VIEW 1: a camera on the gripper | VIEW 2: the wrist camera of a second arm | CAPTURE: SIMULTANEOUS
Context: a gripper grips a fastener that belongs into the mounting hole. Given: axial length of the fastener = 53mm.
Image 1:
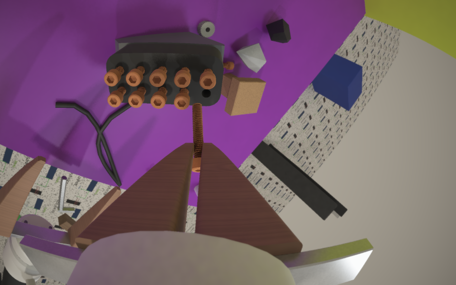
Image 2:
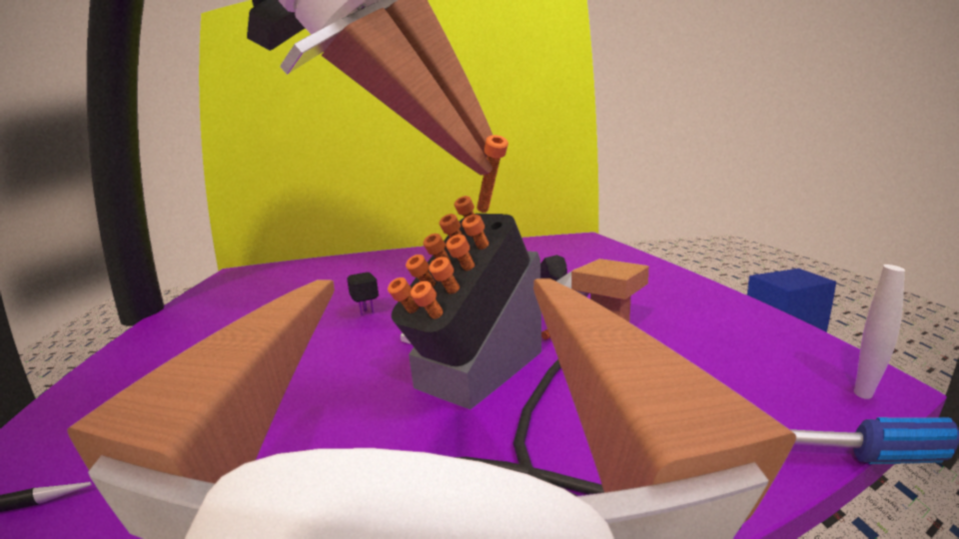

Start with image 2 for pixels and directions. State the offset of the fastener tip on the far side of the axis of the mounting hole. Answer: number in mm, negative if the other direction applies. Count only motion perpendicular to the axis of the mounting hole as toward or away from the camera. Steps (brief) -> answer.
Image 2: tip at (482, 208), mounting hole at (496, 225)
Image 1: tip at (197, 105), mounting hole at (206, 93)
Let g be the gap along the axis, d the offset away from image 2's camera, and s the offset to the right in image 2
s ≈ -3.6 mm
In image 2 it looks 13.5 mm out along the axis: 0.83 g + 0.56 d = 13.5
In image 1 it looks 9.7 mm out along the axis: 0.42 g - 0.59 d + 0.69 s = 9.7
Solving: g = 20.4 mm, d = -6.1 mm
=> -6.1
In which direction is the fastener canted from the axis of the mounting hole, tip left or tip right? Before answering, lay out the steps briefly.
Tip at (482, 208)
50 mm back along its center line: (496, 144)
If it were straight, that would be at (451, 141)
The difference has a component of 38.8 px right
At about 1.77 px/mm, that's 38.8 / 1.77 = 21.9 mm
Its rear end leans asin(21.9 / 50) = 26° that way, so its tip points left
=> left
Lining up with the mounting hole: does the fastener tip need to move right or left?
right
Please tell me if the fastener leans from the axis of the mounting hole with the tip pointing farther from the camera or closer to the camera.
farther
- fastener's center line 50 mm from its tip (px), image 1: (199, 166)
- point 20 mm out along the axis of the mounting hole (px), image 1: (205, 104)
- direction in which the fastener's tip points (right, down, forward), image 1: [-0.09, -0.93, 0.35]
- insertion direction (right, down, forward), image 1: [-0.06, -0.62, 0.78]
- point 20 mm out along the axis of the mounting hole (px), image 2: (486, 202)
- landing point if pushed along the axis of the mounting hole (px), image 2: (493, 232)
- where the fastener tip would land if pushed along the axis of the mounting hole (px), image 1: (198, 94)
